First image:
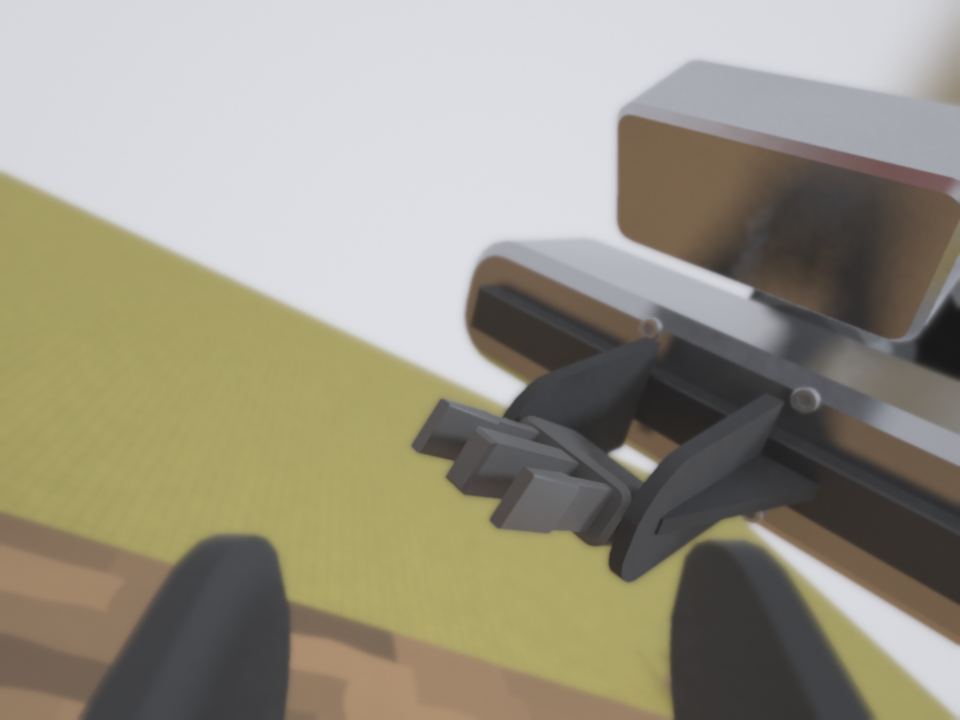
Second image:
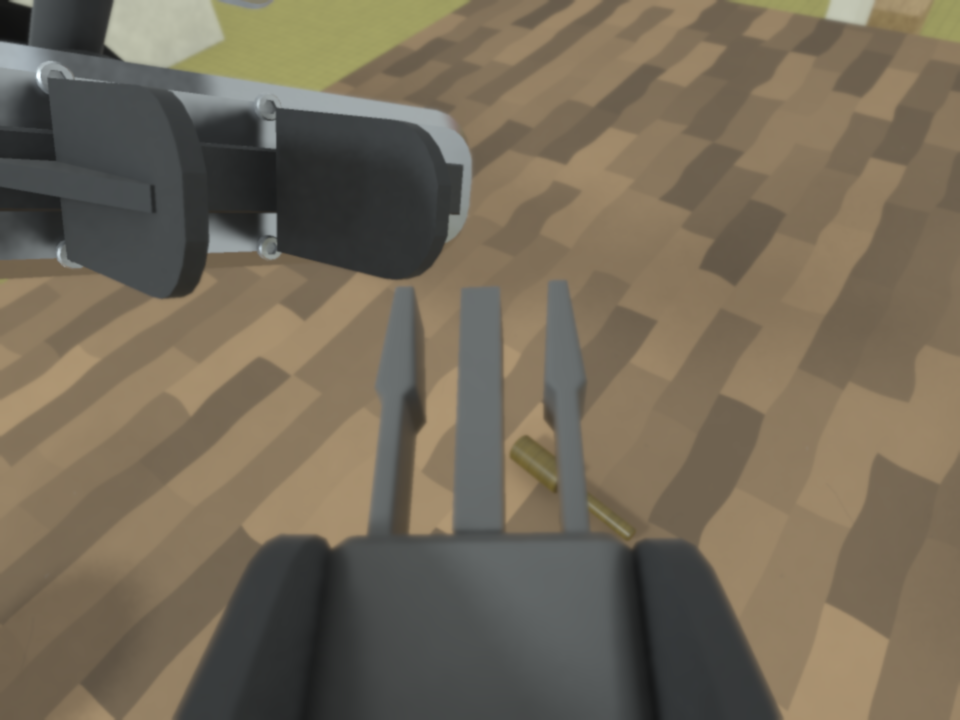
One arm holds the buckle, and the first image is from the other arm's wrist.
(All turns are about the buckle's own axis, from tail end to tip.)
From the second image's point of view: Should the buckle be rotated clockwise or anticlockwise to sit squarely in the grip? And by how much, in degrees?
clockwise, 4°
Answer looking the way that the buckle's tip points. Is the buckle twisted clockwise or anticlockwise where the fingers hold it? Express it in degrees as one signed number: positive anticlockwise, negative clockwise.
4
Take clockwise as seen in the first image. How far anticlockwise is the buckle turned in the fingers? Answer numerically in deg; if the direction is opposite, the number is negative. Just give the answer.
-4
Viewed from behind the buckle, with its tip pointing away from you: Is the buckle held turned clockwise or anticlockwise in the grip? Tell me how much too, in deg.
anticlockwise, 4°
